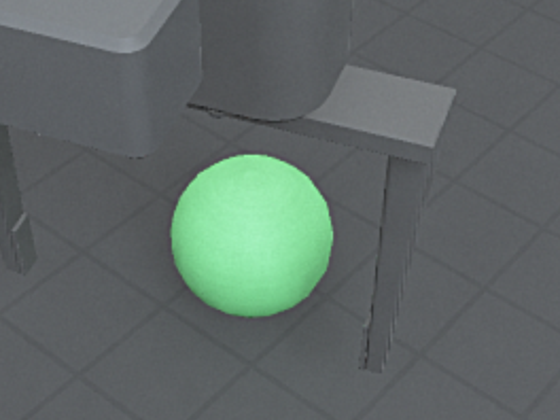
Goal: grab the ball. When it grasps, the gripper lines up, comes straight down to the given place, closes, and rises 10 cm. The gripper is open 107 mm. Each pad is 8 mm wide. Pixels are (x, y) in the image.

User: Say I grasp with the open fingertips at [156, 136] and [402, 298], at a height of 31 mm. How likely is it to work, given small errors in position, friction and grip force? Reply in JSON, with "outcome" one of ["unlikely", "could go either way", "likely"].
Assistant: {"outcome": "likely"}
